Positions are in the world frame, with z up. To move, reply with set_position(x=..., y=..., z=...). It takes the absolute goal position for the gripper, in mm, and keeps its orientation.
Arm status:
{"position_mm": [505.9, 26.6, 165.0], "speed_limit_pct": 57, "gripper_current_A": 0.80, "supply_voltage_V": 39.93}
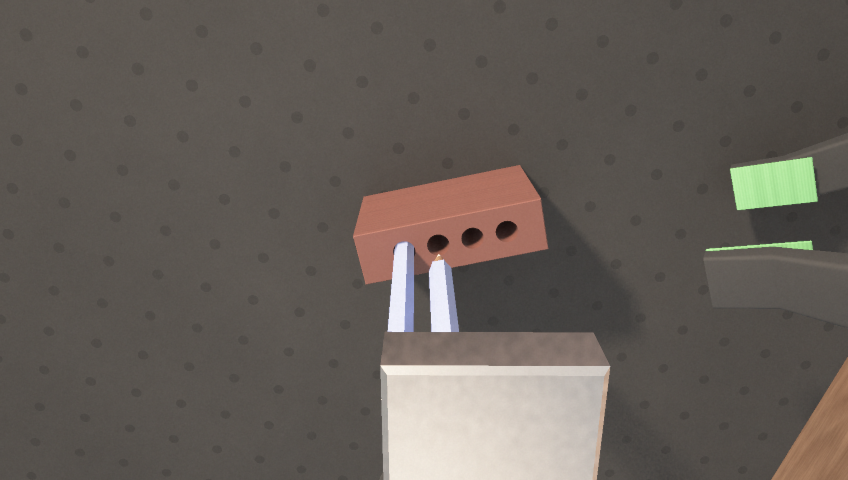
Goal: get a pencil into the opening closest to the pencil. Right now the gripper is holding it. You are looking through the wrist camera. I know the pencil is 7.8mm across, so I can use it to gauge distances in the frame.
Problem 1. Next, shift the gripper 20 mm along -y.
set_position(x=505.9, y=6.6, z=165.0)
